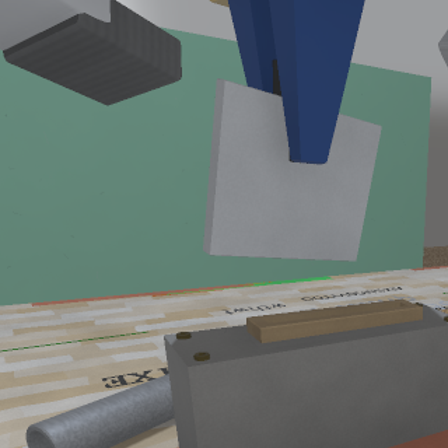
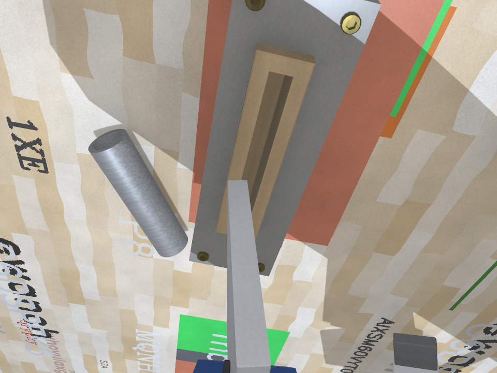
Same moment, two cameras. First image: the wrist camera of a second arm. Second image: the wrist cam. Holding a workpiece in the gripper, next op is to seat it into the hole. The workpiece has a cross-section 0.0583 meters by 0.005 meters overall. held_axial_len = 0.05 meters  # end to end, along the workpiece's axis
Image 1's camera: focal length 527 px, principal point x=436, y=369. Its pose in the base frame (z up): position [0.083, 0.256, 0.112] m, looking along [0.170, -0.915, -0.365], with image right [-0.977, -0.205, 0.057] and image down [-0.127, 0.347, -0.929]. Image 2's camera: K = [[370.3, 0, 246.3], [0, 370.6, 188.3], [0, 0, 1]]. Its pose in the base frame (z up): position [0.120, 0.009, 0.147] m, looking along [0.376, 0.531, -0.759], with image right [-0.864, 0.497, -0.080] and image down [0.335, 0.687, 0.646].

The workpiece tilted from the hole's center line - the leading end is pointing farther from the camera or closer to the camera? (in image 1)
farther

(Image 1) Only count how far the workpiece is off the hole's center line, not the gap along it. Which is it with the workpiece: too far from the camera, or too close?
Too close to the camera, 8.1 mm.

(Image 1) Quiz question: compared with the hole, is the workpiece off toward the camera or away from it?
Toward it

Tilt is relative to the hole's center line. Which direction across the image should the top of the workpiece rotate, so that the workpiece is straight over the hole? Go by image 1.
Left

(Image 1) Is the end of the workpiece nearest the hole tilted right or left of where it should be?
left

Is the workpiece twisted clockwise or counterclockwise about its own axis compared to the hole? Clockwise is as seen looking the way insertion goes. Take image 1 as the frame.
counterclockwise

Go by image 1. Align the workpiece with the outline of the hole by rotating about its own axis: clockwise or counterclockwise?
clockwise
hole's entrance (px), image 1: x=340, y=311
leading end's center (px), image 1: x=287, y=256
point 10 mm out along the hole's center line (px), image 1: x=340, y=286
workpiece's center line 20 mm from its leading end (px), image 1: x=295, y=199
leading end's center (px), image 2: x=235, y=262
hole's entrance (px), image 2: x=255, y=164
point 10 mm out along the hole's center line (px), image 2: x=253, y=185
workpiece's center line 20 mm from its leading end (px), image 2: x=238, y=318
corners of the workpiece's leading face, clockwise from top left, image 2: x=227, y=179, x=247, y=179, x=241, y=323, x=226, y=324
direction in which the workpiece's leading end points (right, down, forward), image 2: [-0.07, -0.56, 0.83]
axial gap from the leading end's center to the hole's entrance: 22.5 mm
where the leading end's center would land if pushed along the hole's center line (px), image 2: x=242, y=210
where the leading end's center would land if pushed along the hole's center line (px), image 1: x=290, y=317
